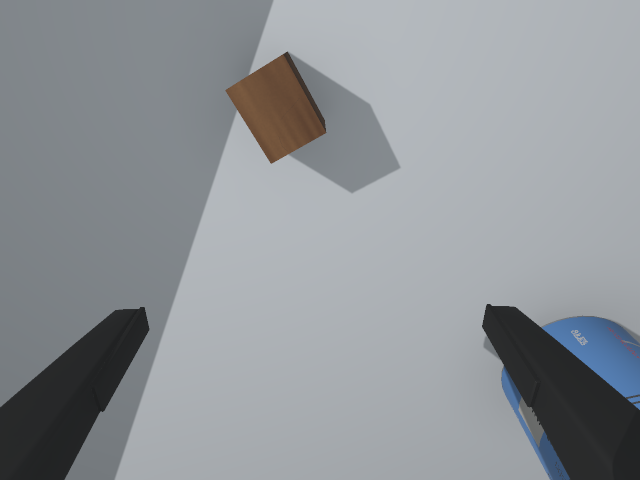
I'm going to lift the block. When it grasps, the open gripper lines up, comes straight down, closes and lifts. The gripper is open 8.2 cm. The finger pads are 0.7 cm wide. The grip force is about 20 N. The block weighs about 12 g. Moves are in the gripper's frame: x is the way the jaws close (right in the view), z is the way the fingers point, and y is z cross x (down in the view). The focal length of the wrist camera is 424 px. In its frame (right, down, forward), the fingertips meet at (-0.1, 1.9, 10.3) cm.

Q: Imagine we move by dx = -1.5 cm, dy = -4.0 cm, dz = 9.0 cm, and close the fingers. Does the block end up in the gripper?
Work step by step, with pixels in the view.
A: Open fingertips: (171, 96) and (379, 95)
Their height above the table: 1.2 cm
Way in: clear.
The fingers overlap it by 1.4 cm from their tips.
Width at the pads: 3.0 cm
Once gripped, the pads press on it about 15° from head-on.
Weight: about 12 g
Center of mass: (279, 106), 0.4 cm horizontally from the middle of where it's gripped
The pads can hold that.
Answer: Yes.
